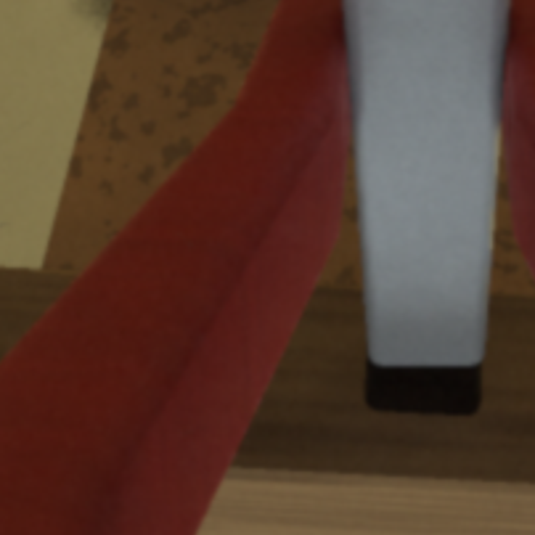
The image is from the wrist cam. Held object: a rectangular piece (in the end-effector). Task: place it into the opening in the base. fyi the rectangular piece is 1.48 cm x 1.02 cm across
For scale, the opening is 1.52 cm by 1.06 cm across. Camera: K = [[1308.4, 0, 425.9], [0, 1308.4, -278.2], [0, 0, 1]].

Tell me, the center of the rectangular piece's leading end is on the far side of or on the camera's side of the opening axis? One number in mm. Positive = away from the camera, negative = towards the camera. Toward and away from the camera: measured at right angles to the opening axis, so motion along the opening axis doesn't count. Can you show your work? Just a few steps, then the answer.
Tip at (426, 324), opening at (423, 371)
Gap along the axis ≈ 7.4 mm
Pushed straight in, it lands at (424, 349)
Its miss has a component of 22.0 px away from the camera
Scale that way ≈ 7.78 px/mm
Offset = 22.0 / 7.78 = 2.8 mm
So: 2.8

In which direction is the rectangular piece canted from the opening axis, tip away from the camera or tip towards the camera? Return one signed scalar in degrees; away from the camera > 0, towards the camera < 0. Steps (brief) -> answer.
If it were straight, the rectangular piece would be seen about 24° from end-on
It's seen about 23° from end-on
Its rear end leans 24 - 23 = 1° towards the camera, so its tip points away from the camera
So: 1

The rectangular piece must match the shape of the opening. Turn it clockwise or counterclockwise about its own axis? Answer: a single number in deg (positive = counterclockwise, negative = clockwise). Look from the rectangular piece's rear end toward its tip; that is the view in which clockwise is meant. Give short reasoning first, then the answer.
Across its tip, its midline runs from (368, 324) to (483, 324)
Matched to the opening, that would run from (369, 321) to (483, 326)
So it's rolled about 2° counterclockwise
So: -2

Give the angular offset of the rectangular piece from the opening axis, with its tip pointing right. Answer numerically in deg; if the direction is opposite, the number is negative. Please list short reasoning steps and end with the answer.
Tip at (426, 324)
50 mm back along its center line: (426, 115)
If it were straight, that would be at (442, 107)
The difference has a component of 15.7 px left
At about 9.68 px/mm, that's 15.7 / 9.68 = 1.6 mm
Its rear end leans asin(1.6 / 50) = 2° that way, so its tip points right
So: 2
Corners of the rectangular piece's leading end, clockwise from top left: (370, 285), (482, 285), (485, 364), (367, 364)
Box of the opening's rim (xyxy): [362, 327, 482, 417]
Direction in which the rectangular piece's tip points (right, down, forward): [0.00, 0.74, 0.67]
